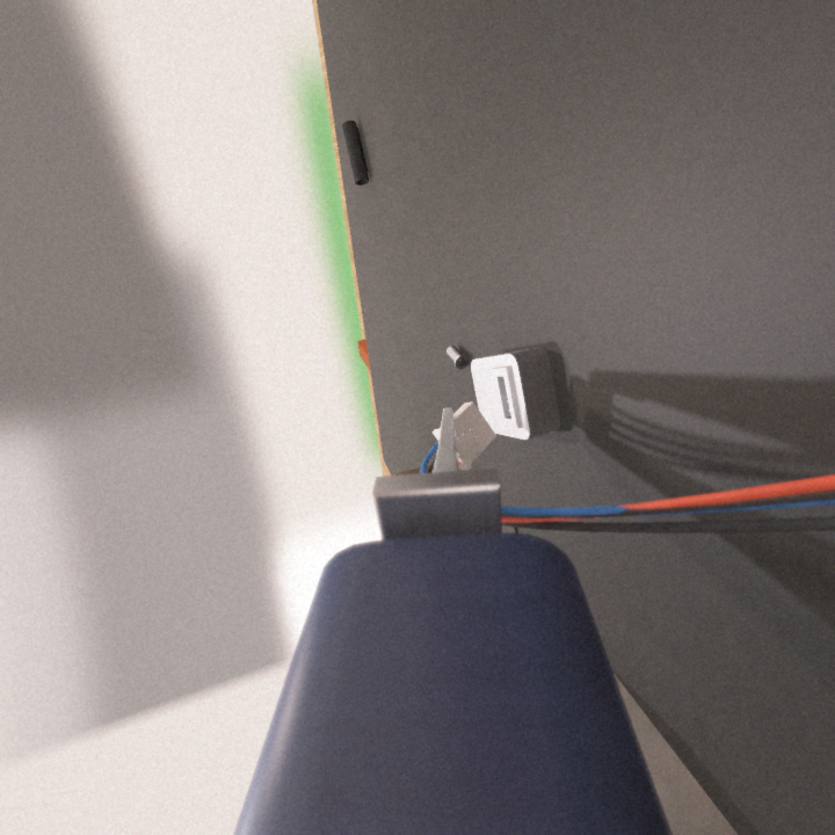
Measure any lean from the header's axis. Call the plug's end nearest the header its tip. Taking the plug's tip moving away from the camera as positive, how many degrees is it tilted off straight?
12°
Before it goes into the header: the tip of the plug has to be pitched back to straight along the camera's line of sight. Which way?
Toward the lens
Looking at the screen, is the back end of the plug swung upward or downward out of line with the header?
downward
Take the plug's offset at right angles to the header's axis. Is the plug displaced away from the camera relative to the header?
No
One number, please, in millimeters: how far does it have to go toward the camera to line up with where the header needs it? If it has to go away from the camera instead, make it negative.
-3.1 mm
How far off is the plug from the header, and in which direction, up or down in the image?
6.9 mm down
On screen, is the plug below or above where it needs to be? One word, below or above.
below
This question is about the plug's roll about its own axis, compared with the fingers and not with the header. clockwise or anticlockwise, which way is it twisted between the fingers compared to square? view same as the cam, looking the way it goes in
anticlockwise
